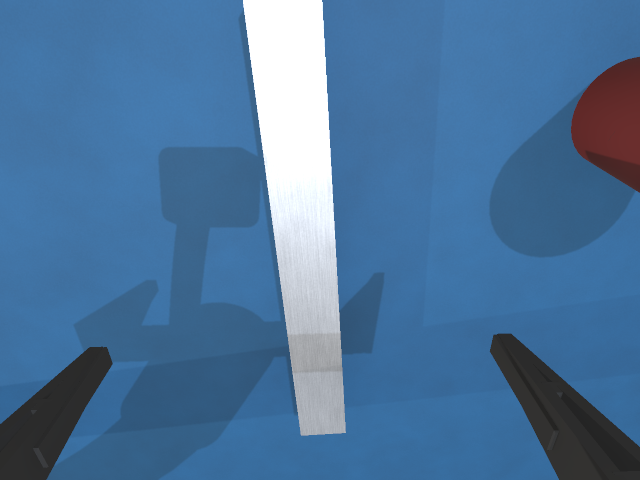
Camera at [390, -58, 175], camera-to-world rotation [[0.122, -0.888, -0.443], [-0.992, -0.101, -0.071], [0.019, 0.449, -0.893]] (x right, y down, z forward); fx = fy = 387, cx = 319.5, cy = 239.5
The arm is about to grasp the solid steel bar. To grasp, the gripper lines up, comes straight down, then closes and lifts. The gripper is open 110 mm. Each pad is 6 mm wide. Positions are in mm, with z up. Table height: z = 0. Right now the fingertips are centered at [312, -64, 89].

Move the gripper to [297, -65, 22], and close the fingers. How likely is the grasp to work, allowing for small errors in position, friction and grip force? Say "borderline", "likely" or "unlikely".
borderline
